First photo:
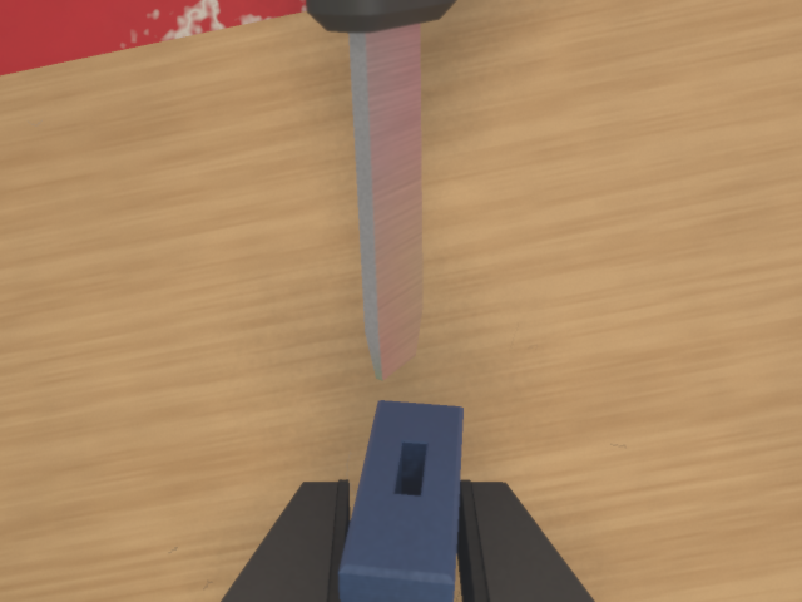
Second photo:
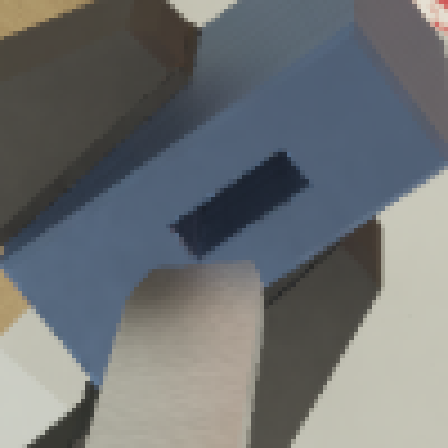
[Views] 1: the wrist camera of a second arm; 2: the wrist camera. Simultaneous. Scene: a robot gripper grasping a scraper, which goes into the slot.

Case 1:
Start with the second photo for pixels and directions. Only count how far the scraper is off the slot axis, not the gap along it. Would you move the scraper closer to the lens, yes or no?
No
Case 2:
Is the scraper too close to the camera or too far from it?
Too close
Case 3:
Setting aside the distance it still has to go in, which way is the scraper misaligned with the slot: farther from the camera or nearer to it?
Nearer
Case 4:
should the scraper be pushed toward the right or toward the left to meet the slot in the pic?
toward the right
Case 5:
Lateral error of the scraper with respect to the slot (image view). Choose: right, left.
Left
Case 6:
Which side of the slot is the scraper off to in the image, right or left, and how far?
Left, 2.3 mm
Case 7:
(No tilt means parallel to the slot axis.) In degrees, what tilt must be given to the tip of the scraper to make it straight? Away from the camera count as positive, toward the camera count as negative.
-2°
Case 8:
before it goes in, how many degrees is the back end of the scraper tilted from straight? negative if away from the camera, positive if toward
+2°
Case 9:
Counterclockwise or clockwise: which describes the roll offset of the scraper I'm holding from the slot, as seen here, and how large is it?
Clockwise, 30°.
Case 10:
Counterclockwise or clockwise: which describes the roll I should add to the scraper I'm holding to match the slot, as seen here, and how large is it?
Counterclockwise, 30°.
